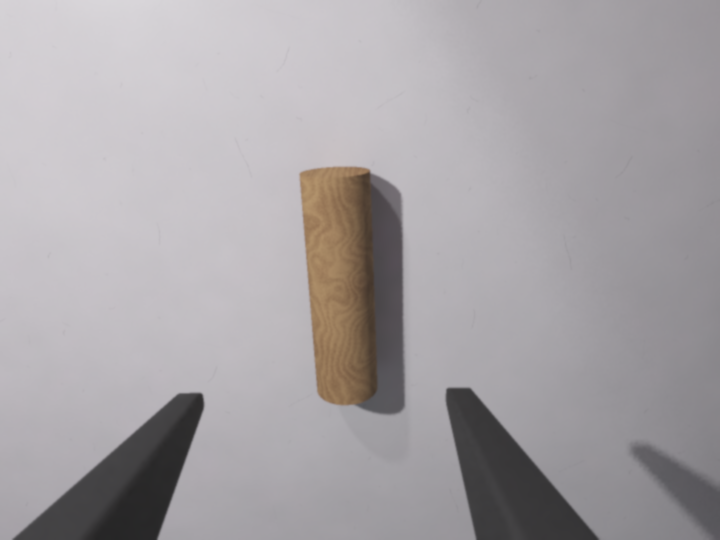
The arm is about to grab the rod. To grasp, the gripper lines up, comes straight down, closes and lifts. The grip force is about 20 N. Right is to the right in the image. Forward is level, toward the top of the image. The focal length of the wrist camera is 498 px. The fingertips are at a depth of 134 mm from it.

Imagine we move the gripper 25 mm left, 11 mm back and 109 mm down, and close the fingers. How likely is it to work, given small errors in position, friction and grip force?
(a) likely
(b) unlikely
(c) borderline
b

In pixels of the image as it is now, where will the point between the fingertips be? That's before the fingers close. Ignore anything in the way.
[285, 286]

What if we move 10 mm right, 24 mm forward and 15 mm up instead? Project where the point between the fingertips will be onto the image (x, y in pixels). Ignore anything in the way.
[364, 345]

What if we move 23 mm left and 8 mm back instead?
[241, 423]

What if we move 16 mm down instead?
[327, 367]

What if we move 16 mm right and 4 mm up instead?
[385, 406]

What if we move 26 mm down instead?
[329, 349]

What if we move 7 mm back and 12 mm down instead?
[327, 395]
